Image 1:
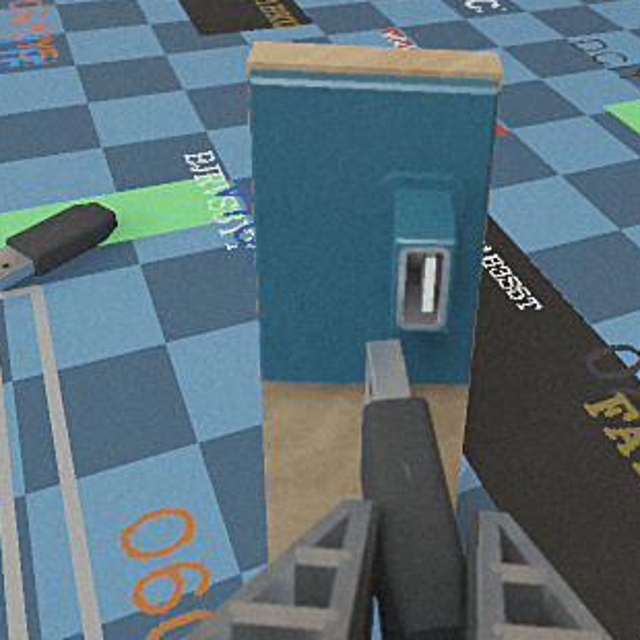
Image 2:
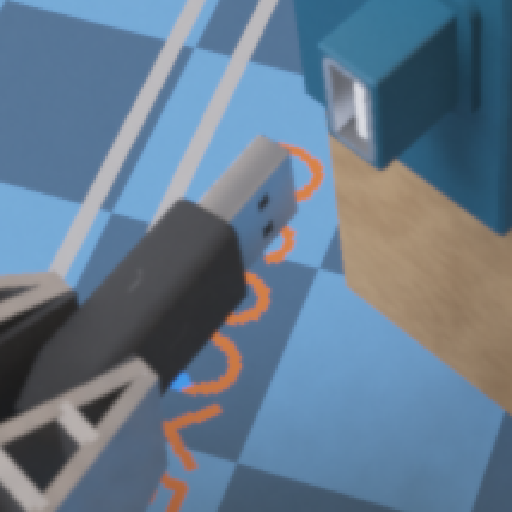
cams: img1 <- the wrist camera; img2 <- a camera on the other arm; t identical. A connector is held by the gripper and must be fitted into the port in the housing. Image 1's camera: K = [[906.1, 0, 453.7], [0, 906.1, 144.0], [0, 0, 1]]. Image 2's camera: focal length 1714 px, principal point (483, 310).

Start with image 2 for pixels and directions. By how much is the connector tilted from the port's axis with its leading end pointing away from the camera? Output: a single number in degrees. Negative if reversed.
5

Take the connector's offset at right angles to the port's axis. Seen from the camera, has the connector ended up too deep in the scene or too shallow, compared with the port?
Too deep
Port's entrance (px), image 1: (422, 288)
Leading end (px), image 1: (381, 373)
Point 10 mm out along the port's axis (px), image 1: (424, 337)
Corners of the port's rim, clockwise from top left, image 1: (406, 251), (443, 252), (438, 324), (402, 323)
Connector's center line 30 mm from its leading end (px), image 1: (415, 563)
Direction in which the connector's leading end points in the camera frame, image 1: [-0.19, -0.48, 0.86]
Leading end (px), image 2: (279, 172)
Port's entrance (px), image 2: (349, 111)
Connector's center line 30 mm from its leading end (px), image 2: (112, 363)
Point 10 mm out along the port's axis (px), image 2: (285, 166)
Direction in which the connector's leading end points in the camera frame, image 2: [0.54, -0.71, 0.45]
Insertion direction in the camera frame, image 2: [0.66, -0.65, 0.39]
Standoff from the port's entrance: 7 mm
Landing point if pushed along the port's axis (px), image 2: (321, 136)
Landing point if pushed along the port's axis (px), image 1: (382, 339)

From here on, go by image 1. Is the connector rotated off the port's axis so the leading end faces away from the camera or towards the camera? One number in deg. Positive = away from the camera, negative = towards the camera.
1

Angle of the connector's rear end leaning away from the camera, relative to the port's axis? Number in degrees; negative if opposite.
-1
